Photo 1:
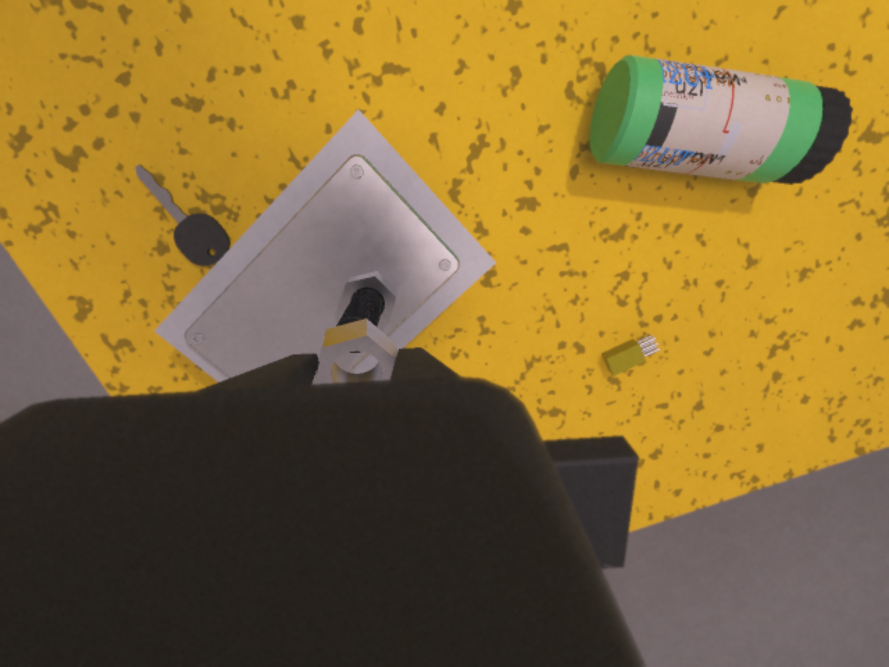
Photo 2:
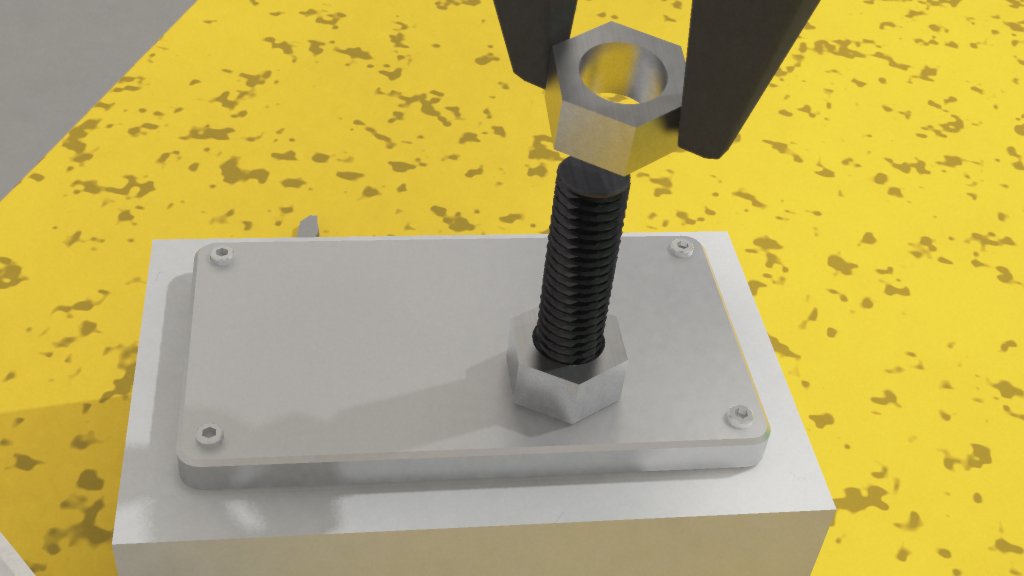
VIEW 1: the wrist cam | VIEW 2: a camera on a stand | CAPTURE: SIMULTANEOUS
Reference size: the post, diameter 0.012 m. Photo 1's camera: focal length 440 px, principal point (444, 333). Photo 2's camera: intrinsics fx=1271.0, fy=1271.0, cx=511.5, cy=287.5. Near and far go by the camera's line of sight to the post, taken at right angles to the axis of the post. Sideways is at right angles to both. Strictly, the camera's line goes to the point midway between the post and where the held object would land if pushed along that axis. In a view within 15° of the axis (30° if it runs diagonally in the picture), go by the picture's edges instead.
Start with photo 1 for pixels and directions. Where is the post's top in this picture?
(353, 335)
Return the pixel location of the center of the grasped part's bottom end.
(357, 353)
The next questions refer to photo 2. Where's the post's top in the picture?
(594, 172)
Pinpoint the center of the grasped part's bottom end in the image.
(612, 123)
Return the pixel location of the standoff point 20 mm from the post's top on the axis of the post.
(611, 61)
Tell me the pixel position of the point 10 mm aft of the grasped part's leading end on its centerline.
(623, 73)
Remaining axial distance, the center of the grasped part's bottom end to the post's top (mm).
11.1 mm
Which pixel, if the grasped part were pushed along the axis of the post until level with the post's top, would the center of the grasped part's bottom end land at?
(602, 182)
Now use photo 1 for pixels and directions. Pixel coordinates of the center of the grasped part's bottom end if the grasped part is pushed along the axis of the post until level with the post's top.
(362, 340)
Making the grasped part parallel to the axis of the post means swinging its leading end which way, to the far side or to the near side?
Far side
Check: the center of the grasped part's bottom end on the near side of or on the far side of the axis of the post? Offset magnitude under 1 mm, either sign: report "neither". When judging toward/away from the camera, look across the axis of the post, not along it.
neither
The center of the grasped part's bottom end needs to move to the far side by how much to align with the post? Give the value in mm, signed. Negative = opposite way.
-0.3
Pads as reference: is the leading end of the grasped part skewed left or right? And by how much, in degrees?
7° left
